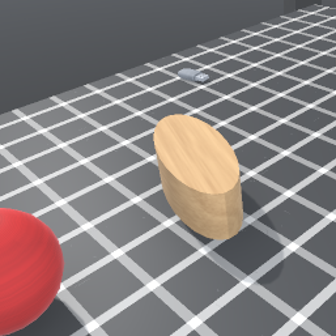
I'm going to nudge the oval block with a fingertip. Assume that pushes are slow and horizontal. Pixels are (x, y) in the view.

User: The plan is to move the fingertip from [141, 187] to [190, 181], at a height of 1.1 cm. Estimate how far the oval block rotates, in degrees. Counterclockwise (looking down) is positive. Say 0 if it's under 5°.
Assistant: 0
